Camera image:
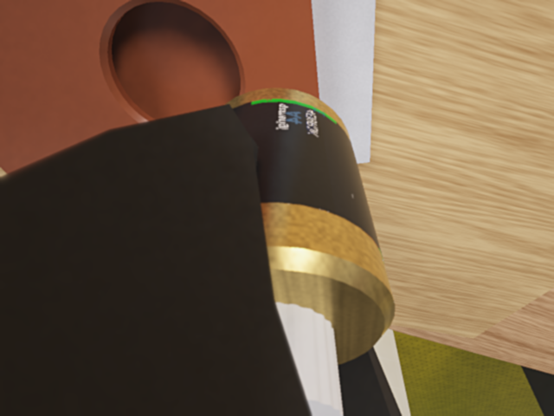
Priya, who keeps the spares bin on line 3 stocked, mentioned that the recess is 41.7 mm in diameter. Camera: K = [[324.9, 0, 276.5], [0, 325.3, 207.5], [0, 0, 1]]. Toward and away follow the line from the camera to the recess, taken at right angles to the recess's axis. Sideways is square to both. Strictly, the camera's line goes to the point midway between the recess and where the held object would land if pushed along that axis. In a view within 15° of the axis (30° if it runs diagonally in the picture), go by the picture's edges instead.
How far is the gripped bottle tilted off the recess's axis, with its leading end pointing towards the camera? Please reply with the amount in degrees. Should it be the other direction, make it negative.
-1
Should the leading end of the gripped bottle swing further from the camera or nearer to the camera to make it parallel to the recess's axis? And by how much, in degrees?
nearer, 1°
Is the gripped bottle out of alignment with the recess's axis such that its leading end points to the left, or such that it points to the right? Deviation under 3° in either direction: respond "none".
none
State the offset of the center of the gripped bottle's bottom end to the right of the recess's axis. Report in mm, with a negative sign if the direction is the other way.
35
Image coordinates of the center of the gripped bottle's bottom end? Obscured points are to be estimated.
(276, 156)
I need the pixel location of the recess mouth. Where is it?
(174, 79)
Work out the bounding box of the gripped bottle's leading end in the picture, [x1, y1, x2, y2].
[210, 92, 342, 204]
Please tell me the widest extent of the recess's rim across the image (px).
149 px
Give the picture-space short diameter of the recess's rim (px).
116 px
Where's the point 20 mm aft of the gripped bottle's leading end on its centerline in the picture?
(274, 206)
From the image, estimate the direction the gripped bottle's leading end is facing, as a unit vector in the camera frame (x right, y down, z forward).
[0.01, -0.70, 0.72]
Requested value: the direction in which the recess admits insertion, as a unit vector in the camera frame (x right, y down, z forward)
[0.05, -0.70, 0.71]
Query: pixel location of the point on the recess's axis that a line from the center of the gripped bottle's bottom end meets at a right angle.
(146, 122)
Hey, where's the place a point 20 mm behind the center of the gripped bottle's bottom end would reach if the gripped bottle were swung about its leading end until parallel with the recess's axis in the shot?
(271, 207)
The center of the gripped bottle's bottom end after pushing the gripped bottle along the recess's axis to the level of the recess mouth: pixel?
(280, 109)
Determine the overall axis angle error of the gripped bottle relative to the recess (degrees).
2°
